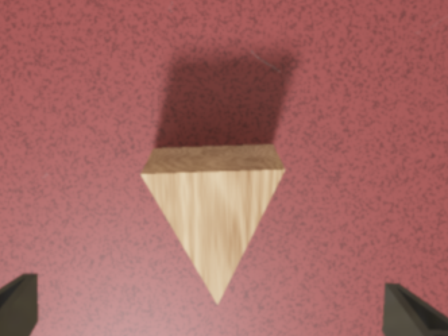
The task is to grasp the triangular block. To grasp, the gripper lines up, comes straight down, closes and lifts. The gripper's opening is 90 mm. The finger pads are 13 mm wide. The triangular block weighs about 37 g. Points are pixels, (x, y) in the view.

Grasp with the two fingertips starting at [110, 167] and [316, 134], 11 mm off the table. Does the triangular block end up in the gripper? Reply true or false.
true
